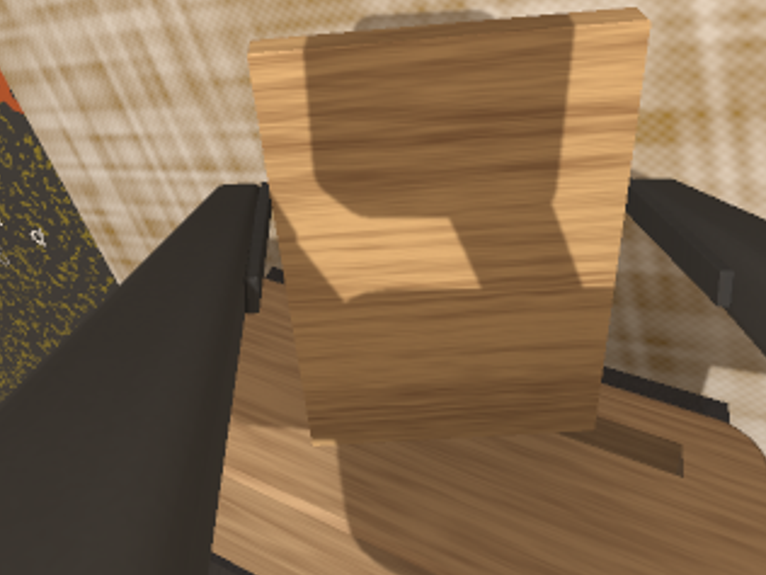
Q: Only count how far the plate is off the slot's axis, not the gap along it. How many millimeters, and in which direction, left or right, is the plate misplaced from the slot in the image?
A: 14 mm, left
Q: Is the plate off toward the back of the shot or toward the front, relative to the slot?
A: Toward the front
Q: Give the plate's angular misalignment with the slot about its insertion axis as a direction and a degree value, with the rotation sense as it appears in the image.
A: anticlockwise 24 deg
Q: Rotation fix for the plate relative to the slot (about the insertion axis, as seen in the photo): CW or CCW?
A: CW
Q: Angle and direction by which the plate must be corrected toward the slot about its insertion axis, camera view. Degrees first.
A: 24° clockwise
